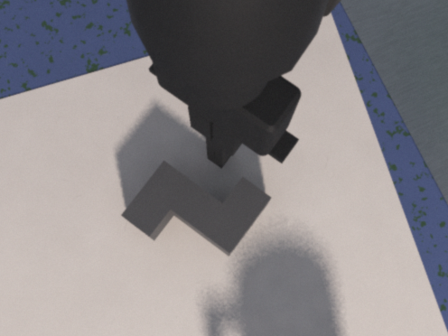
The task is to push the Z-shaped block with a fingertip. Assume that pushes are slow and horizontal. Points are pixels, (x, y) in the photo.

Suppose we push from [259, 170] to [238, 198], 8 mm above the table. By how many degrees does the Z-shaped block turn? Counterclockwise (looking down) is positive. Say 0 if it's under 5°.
-9
